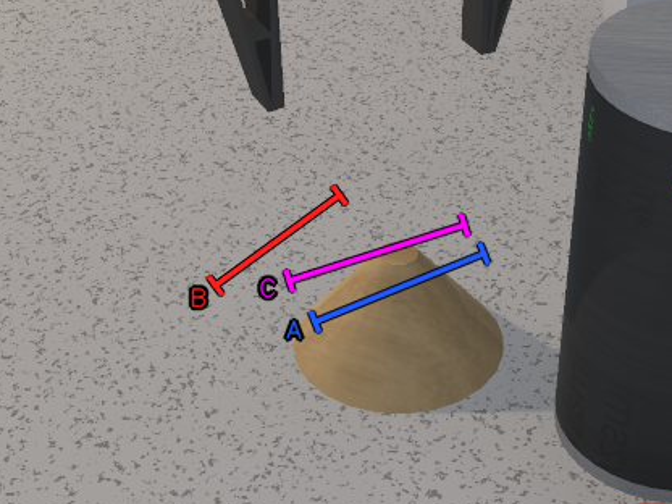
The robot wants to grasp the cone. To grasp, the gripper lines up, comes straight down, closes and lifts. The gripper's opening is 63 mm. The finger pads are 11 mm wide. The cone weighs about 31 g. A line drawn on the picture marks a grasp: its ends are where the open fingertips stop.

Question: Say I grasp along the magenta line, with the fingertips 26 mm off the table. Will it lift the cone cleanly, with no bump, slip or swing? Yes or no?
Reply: No
